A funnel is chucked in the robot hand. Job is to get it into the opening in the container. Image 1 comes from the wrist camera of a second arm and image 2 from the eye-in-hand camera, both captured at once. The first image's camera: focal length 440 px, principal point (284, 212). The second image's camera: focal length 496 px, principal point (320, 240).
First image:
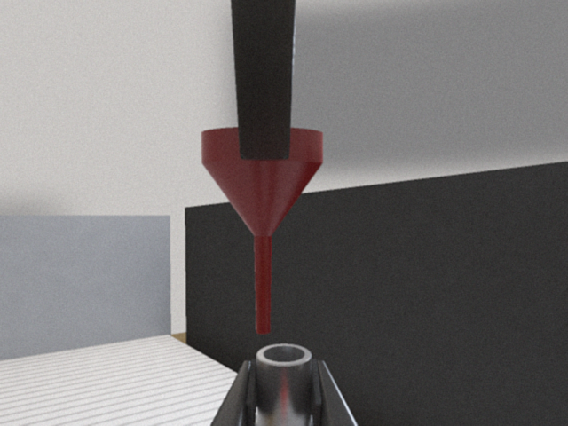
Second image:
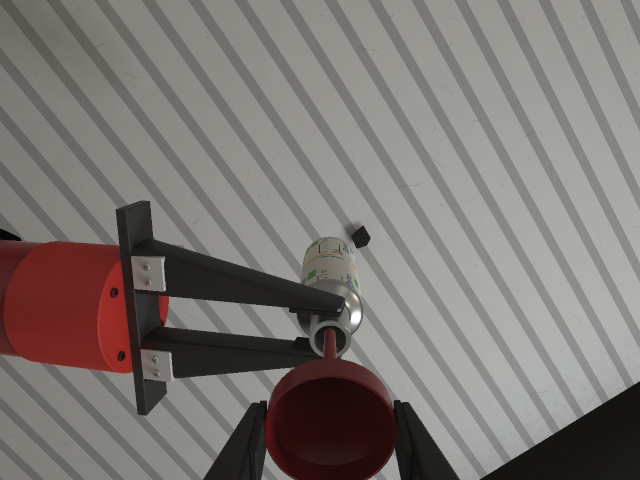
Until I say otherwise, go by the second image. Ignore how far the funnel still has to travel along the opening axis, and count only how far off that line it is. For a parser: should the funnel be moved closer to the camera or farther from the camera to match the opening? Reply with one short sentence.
It should be moved farther from the camera.
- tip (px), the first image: (263, 331)
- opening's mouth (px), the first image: (284, 353)
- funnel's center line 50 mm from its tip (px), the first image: (262, 190)
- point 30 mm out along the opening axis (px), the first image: (284, 270)
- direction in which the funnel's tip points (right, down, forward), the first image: [0.00, 1.00, 0.07]
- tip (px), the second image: (329, 333)
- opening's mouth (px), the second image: (330, 340)
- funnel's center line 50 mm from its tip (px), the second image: (330, 398)
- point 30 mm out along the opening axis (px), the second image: (330, 374)
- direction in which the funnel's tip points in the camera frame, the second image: [0.02, -0.27, 0.96]
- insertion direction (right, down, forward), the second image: [0.01, -0.27, 0.96]
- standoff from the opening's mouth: 8 mm
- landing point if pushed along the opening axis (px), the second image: (329, 325)
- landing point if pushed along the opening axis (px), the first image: (263, 353)
